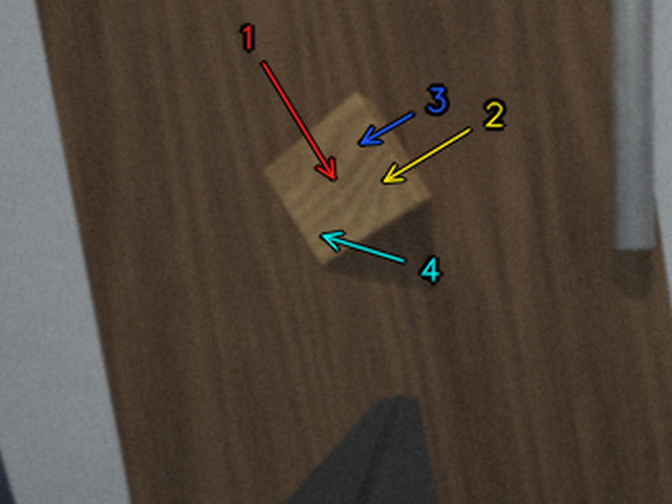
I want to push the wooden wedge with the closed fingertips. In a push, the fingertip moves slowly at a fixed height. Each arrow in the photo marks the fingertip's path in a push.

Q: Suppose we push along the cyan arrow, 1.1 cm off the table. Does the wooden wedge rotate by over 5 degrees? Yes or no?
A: Yes
